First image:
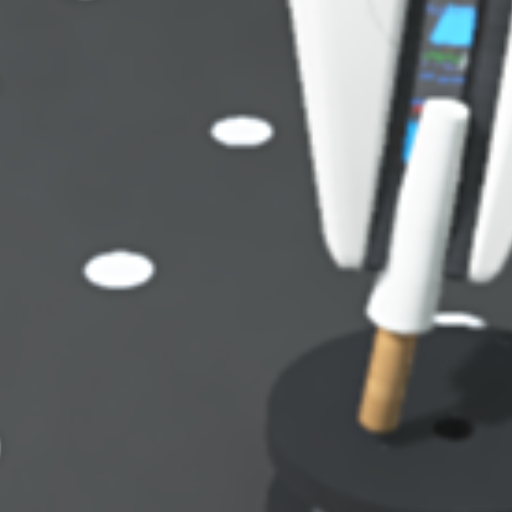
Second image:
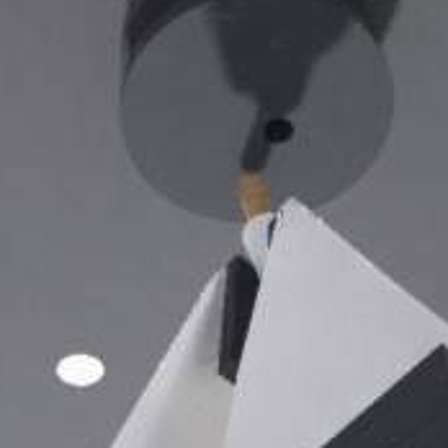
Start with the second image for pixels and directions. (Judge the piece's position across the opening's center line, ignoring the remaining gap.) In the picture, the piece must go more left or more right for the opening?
More right

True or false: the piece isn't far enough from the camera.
False

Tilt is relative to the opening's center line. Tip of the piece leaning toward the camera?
No

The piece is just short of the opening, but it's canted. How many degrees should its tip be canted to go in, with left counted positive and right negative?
-6°

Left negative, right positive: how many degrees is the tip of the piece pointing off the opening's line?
-6°
